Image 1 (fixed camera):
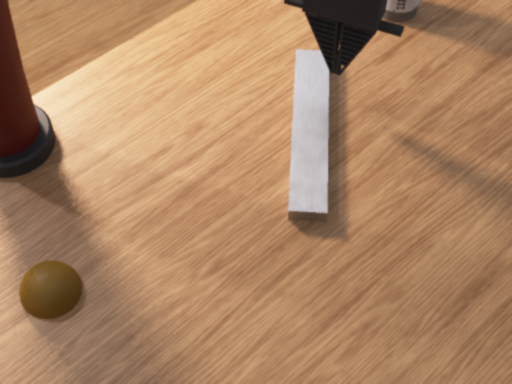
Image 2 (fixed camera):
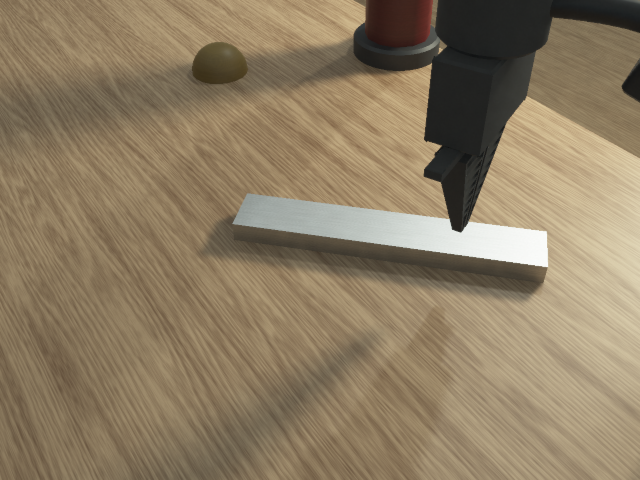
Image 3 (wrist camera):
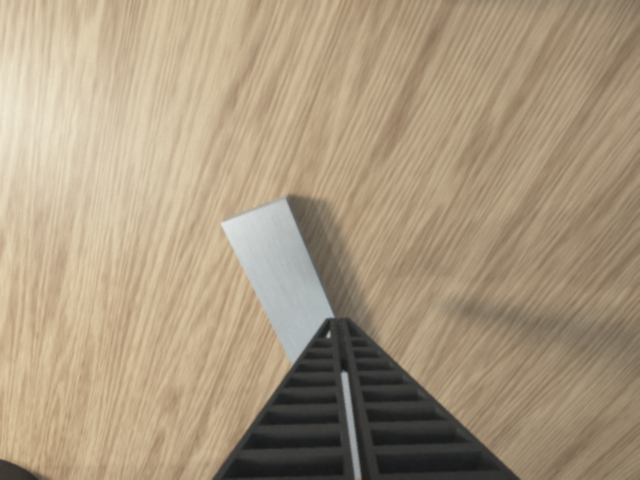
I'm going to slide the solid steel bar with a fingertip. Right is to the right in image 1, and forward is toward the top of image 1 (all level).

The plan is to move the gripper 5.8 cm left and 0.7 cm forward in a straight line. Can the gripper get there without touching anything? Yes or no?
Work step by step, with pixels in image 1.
Path of the gripper's tip: (335, 72) to (280, 67)
Height above the table: 4.4 cm to 4.4 cm
Nothing is in the way.
Answer: Yes
